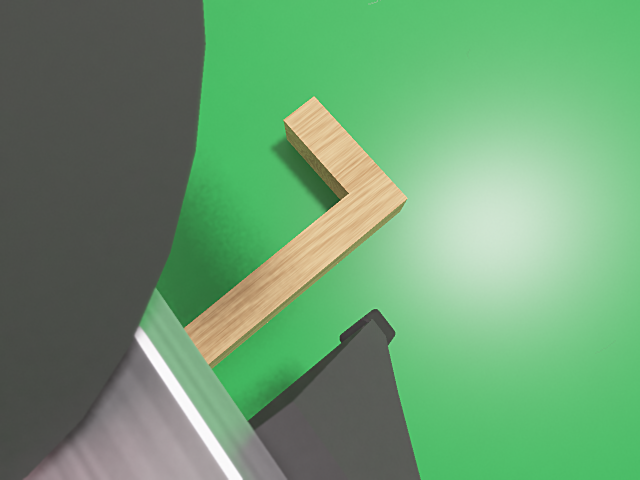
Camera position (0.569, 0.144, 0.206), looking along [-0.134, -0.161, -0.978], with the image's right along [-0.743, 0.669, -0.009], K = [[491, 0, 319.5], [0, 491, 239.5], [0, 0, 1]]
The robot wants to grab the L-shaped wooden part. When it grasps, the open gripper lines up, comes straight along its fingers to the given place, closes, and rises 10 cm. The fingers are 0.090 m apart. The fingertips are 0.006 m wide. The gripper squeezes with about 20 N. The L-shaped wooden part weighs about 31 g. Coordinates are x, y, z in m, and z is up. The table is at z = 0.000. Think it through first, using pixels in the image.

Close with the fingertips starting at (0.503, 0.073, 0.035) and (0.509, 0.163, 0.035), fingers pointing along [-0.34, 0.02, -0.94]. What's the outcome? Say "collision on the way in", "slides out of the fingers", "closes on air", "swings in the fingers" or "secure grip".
Open fingertips: (326, 85) and (486, 268)
Their height above the table: 0.035 m
Way in: clear.
Between the pads: nothing. They close 0.043 m to the side of it.
Answer: closes on air
